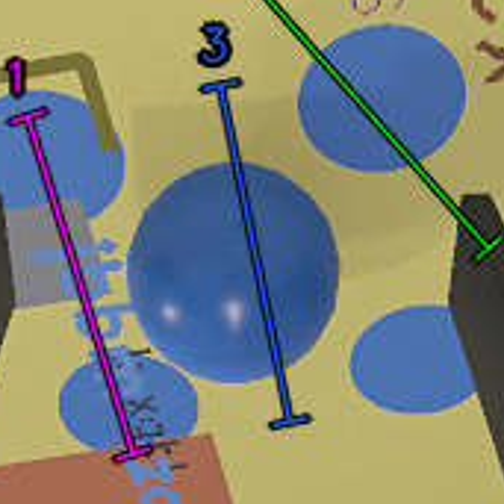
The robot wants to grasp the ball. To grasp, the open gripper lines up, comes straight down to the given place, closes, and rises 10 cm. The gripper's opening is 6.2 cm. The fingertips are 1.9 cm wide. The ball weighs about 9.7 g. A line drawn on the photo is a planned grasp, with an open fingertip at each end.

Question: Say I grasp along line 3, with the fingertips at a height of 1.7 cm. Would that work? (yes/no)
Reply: yes
